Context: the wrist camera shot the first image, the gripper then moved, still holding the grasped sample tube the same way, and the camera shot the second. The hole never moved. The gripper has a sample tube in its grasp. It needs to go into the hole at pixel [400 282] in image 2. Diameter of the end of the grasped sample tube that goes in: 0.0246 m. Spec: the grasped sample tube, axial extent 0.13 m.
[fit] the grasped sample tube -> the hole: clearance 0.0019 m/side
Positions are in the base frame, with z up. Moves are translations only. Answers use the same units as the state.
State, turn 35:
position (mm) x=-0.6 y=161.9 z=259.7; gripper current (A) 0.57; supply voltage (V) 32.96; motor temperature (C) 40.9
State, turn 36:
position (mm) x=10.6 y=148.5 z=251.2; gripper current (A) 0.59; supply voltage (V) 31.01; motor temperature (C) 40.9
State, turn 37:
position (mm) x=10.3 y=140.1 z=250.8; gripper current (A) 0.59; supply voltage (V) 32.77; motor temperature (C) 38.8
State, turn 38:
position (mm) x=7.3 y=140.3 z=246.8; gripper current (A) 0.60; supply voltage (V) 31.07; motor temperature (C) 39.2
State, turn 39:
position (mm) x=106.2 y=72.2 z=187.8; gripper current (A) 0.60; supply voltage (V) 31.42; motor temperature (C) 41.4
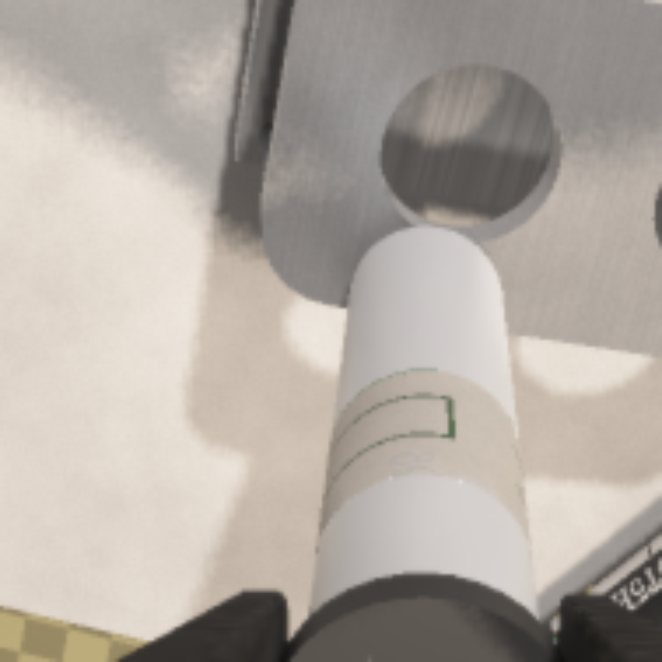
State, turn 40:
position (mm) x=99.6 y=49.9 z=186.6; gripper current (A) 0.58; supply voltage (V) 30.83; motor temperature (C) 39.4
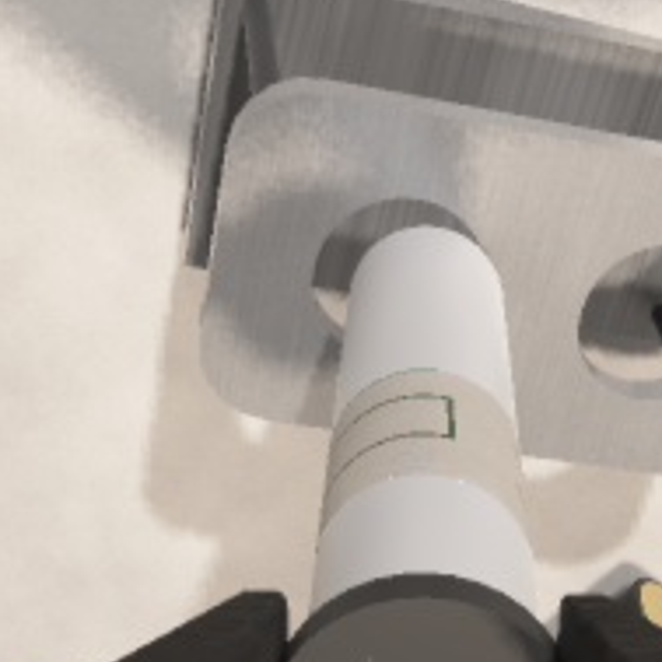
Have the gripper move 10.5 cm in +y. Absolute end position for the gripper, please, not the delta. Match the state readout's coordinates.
x=99.6 y=154.9 z=186.6
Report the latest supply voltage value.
30.83 V
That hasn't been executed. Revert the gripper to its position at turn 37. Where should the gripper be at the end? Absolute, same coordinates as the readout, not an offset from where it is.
x=10.3 y=140.1 z=250.8
